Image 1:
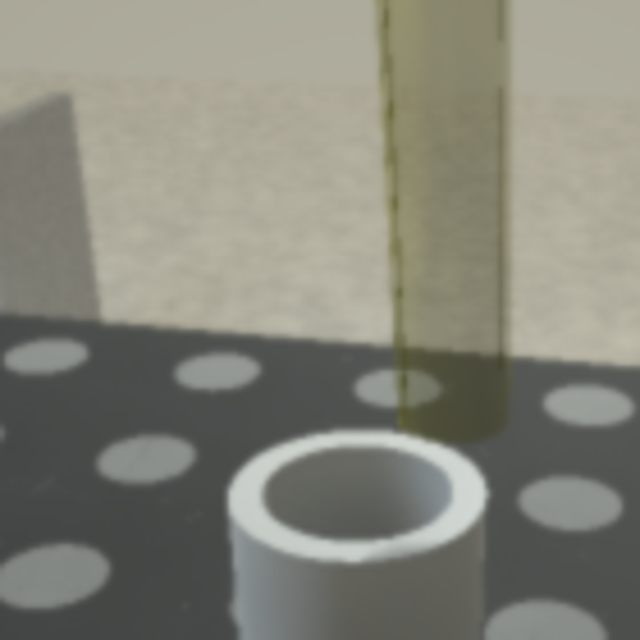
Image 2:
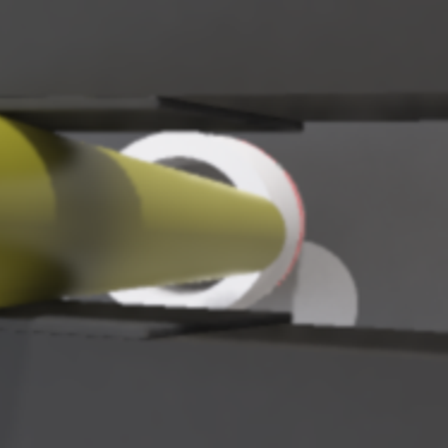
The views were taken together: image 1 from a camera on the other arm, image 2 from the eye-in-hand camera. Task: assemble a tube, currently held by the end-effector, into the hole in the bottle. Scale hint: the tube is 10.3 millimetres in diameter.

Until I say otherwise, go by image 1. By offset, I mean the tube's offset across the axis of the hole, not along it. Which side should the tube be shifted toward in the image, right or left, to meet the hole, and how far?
Left, 9 mm
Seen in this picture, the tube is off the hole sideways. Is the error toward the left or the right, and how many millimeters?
Toward the right, 9 mm
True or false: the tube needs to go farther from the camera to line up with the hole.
True
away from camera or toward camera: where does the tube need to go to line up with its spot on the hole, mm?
away from camera, 2 mm
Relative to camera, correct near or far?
Far
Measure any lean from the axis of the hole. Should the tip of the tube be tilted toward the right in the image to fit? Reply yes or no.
no
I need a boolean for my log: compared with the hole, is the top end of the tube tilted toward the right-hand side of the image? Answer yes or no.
no
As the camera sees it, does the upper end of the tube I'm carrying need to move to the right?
Yes
